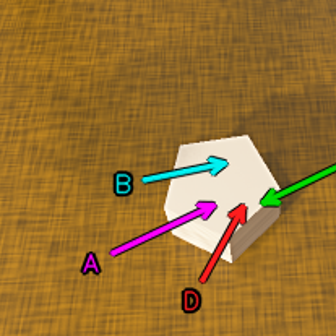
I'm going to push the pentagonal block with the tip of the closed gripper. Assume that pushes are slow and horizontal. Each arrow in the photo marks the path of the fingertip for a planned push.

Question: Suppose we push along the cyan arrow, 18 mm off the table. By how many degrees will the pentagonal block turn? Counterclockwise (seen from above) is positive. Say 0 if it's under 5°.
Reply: -41
